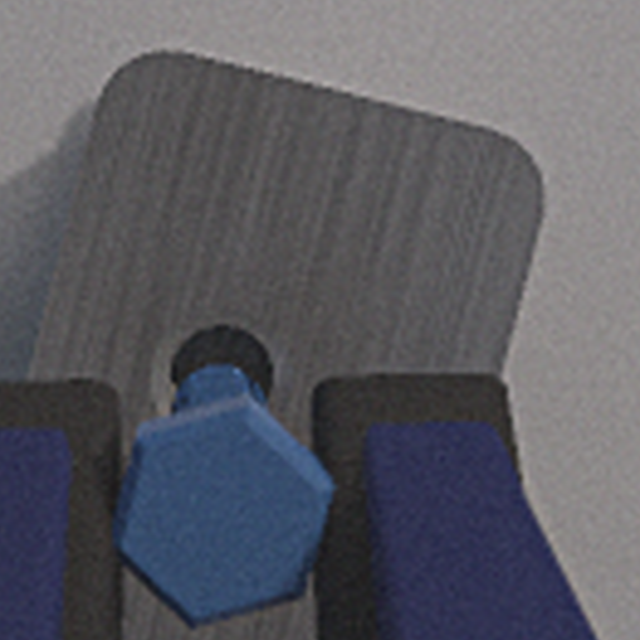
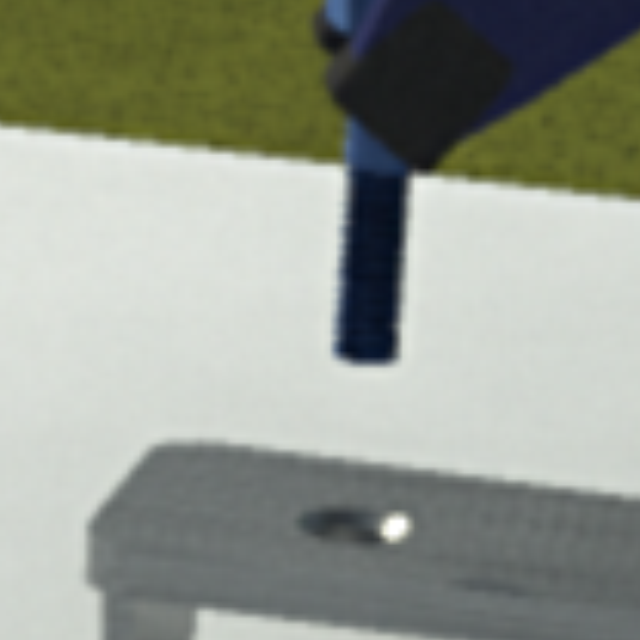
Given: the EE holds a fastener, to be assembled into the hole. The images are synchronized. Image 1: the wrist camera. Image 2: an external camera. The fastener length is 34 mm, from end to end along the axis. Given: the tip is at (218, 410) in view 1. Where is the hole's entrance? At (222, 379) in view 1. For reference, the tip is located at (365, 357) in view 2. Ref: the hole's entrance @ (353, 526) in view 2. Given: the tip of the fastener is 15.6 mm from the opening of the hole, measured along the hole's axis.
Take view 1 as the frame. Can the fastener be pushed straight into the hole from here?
Yes. It's lined up and straight, so push it straight in.
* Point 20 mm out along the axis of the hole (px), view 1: (223, 422)
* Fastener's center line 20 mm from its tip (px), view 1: (219, 466)
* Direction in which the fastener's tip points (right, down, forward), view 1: [0.00, -0.05, 1.00]
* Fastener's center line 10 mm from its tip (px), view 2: (373, 246)
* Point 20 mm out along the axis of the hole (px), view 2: (369, 307)
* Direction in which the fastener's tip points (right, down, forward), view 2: [-0.10, 0.92, 0.37]
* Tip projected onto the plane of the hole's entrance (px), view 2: (353, 527)
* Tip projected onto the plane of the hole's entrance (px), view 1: (217, 377)
